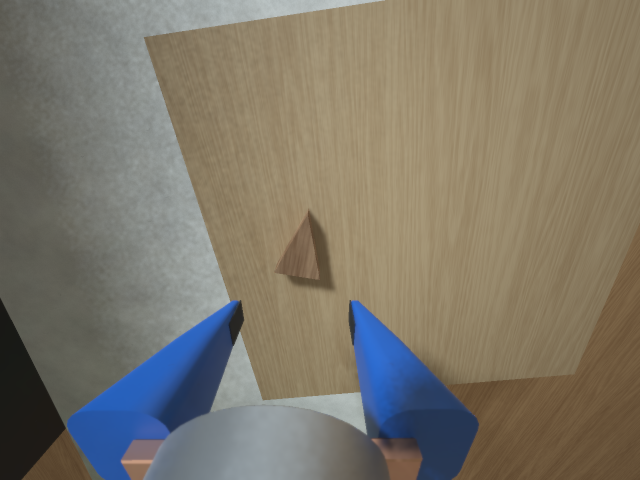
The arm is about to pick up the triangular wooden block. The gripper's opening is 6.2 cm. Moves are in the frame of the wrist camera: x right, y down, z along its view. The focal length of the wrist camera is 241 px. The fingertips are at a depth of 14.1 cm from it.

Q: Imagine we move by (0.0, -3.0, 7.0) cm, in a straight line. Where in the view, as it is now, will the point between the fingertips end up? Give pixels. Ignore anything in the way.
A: (303, 252)

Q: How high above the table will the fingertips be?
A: 3.0 cm

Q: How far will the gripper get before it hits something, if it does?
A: All the way

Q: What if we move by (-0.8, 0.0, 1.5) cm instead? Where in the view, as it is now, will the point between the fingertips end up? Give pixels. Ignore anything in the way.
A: (286, 302)

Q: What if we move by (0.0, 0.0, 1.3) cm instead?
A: (297, 304)

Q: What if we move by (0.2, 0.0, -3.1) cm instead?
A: (292, 329)

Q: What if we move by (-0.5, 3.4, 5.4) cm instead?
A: (296, 332)

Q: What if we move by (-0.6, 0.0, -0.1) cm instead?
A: (284, 310)

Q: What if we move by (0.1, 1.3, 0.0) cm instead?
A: (298, 333)

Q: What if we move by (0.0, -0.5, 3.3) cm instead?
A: (300, 289)

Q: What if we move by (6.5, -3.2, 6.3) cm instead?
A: (380, 251)
